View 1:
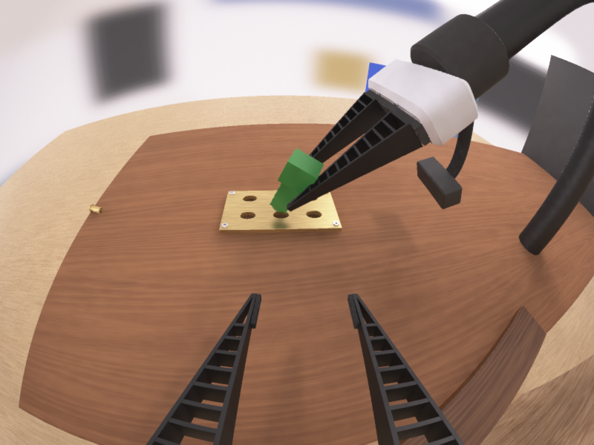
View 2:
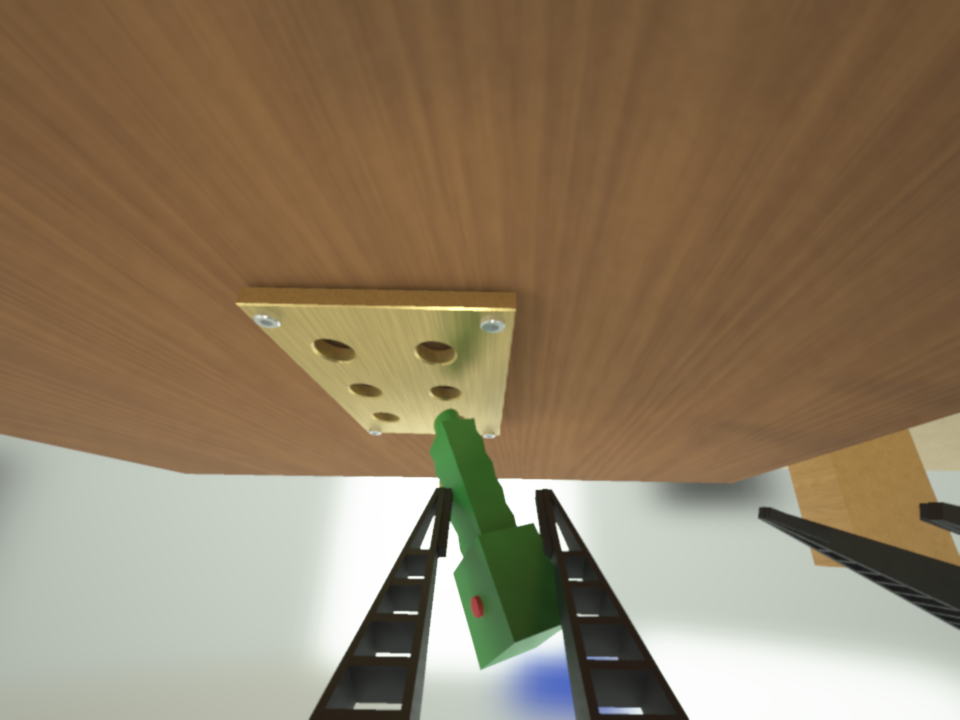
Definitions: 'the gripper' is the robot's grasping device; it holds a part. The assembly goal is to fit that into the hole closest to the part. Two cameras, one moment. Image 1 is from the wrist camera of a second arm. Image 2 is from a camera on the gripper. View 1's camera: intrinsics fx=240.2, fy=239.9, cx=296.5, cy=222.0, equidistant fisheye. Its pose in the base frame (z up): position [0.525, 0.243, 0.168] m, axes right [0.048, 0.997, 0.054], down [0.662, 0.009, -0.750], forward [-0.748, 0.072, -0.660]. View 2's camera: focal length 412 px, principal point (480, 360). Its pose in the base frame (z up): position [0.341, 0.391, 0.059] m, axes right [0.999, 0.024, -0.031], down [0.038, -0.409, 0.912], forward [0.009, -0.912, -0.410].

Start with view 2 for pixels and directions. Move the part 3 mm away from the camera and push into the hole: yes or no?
No. That move goes the wrong way. Tilt the part's back end 20° left and 20° away from the camera, pivoting on its tip. Twist it 22° counterclockwise, as seen from its back end. Shift the part 3 mm towards the camera. Then push it straight in.
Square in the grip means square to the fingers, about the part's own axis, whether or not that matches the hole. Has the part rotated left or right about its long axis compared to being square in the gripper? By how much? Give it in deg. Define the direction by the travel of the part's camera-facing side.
Right, 19°
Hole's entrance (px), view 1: (281, 214)
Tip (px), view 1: (277, 207)
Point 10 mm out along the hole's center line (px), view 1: (281, 207)
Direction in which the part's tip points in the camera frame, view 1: [-0.36, 0.42, 0.83]
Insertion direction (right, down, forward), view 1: [-0.05, 0.75, 0.66]
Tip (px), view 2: (445, 420)
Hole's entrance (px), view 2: (445, 393)
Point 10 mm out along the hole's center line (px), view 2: (444, 419)
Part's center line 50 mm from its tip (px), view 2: (493, 552)
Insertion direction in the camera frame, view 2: [0.03, -0.91, 0.41]
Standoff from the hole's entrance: 9 mm
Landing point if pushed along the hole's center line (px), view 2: (447, 396)
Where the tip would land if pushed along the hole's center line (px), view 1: (277, 214)
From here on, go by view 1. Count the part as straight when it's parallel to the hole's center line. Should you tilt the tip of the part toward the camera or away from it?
toward
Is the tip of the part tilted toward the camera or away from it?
away
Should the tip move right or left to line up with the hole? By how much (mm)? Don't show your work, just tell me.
Right, 3 mm
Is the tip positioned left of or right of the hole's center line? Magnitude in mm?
Left, 3 mm
